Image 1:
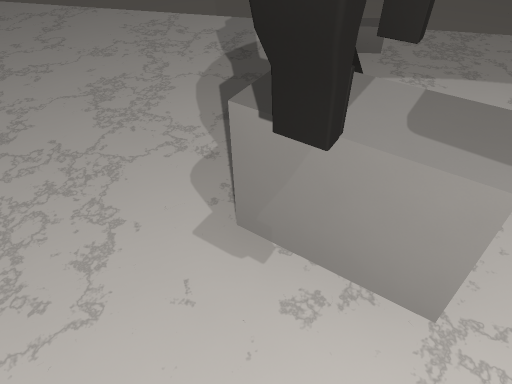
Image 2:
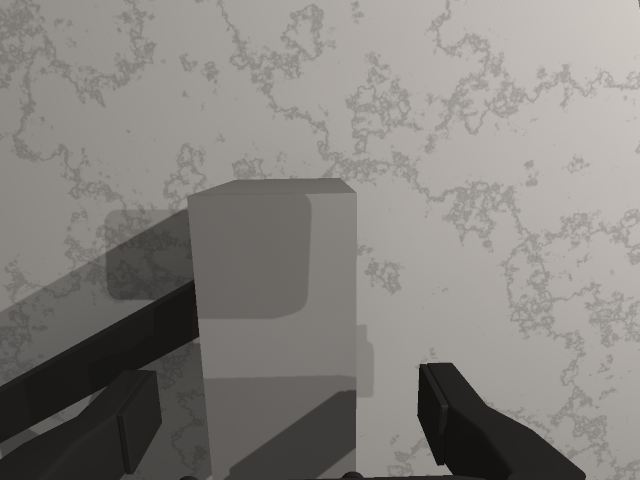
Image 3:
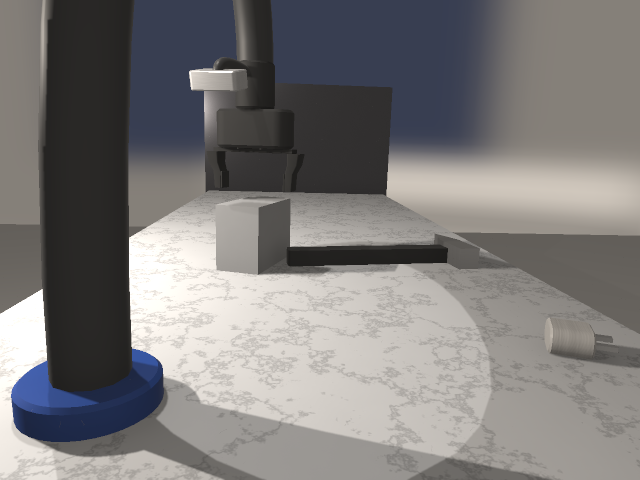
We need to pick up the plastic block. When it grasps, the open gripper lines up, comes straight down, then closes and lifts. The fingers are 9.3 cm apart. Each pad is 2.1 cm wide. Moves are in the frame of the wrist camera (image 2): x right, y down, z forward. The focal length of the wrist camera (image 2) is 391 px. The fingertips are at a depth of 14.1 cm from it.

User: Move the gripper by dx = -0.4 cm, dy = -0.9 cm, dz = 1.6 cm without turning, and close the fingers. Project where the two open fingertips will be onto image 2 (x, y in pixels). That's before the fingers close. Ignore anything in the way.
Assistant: (165, 357) and (397, 351)

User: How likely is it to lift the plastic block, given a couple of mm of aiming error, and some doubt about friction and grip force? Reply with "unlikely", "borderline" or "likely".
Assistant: borderline
